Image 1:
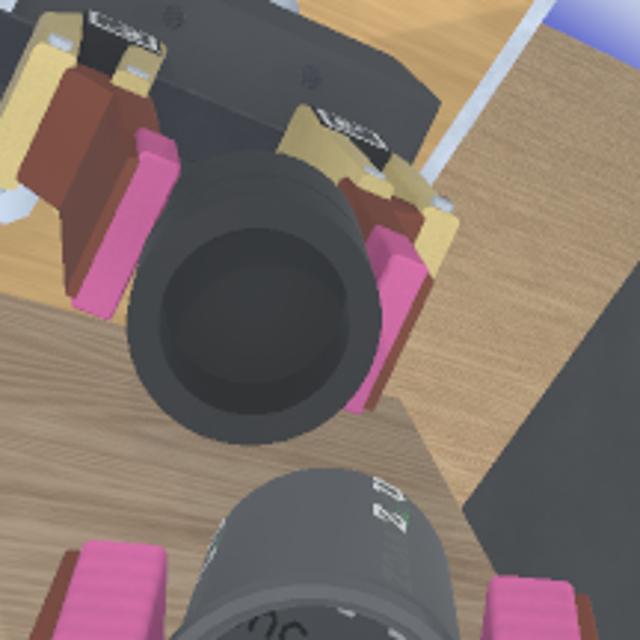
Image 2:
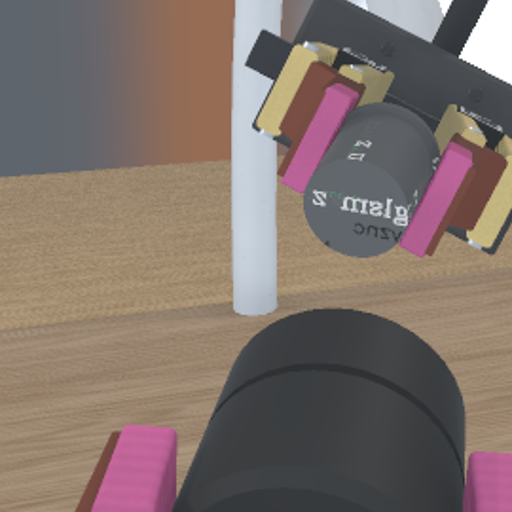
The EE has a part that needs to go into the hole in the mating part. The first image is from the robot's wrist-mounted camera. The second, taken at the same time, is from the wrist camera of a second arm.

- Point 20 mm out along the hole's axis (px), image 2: [360, 336]
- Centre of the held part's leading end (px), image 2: [355, 209]
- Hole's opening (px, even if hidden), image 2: [343, 414]
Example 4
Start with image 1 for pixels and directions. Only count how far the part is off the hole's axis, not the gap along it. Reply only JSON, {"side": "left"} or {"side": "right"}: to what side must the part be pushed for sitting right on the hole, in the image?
{"side": "left"}
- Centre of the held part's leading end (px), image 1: [325, 592]
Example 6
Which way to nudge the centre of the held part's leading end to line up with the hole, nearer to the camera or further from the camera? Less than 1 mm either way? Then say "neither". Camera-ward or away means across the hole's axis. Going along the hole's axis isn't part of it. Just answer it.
Nearer
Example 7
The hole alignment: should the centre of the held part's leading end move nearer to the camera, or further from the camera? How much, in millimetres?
Nearer, 4 mm
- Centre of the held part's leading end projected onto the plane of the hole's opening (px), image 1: [298, 345]
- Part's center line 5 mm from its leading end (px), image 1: [323, 617]
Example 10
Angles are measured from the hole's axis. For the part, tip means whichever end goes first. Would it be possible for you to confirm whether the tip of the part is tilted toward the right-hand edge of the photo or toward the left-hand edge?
It is tilted toward the right-hand edge.
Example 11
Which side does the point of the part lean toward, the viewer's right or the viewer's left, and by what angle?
The viewer's right, 5°
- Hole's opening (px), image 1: [255, 322]
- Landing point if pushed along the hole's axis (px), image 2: [296, 411]
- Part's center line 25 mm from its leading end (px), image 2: [380, 163]
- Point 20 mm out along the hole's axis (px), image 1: [256, 373]
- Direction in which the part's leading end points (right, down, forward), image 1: [0.00, -0.01, 1.00]
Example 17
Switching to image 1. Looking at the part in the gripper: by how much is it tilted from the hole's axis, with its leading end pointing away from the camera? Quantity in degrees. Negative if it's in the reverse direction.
4
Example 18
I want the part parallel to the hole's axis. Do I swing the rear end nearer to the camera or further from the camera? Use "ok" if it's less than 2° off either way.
Further
